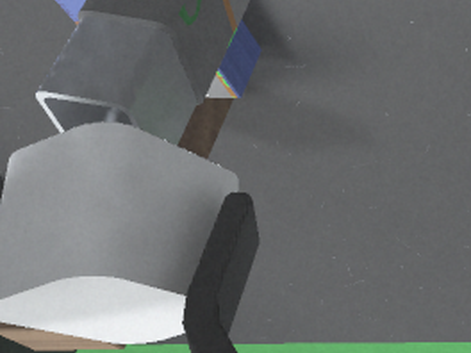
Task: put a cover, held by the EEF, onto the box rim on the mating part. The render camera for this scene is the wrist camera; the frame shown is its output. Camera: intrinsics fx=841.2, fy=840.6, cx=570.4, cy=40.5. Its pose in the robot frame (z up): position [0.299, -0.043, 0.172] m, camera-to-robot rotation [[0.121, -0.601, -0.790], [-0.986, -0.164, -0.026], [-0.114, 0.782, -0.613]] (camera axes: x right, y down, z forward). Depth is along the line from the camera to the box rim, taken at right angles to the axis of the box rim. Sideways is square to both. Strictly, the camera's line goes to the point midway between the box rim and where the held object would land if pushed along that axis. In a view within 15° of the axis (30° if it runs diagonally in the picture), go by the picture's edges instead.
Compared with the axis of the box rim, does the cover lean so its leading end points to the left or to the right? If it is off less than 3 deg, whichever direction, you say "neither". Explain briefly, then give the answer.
Leading end at (131, 169)
20 mm back along its center line: (116, 303)
If it were straight, that would be at (67, 300)
The difference has a component of 46.5 px to the right
At about 8.01 px/mm, that's 46.5 / 8.01 = 5.8 mm
Its rear end leans asin(5.8 / 20) = 17° that way, so its leading end points to the left
Answer: left
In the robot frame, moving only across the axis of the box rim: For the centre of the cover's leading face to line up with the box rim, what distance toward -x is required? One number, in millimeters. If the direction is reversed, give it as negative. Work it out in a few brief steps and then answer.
Move to the right ≈ -5.6 mm, along [-0.46, -0.89, 0.00]
Move further from the camera ≈ 2.6 mm, along [-0.89, 0.46, 0.00]
x: -5.6 × -0.46 + 2.6 × -0.89 = 0.3 mm
Answer: -0.3
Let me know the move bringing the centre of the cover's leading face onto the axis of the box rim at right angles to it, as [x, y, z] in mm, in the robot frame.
[0.2, 6.2, 0.0]
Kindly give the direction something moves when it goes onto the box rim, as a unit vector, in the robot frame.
[0.00, 0.00, -1.00]
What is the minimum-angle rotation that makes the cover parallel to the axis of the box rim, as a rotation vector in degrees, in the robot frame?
[-17, 4, 0]
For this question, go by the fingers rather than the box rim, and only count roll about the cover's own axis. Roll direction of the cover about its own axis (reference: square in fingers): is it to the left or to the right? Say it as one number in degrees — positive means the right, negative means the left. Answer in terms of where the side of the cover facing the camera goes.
-28
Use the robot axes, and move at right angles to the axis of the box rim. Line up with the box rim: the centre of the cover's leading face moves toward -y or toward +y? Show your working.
Move to the right ≈ -5.6 mm, along [-0.46, -0.89, 0.00]
Move further from the camera ≈ 2.6 mm, along [-0.89, 0.46, 0.00]
y: -5.6 × -0.89 + 2.6 × 0.46 = 6.2 mm
Answer: +y
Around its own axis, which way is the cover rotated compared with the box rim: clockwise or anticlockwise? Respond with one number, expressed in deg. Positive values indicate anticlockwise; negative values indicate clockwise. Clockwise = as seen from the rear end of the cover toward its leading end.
+28
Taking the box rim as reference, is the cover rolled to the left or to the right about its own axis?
left
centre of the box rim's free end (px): (103, 136)
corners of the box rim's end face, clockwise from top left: (30, 89), (127, 105), (166, 178), (82, 164)
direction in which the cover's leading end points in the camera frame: [-0.17, -0.83, 0.53]
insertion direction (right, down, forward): [0.11, -0.78, 0.61]
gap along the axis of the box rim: 4.5 mm
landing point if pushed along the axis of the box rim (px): (144, 144)
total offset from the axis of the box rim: 6.2 mm
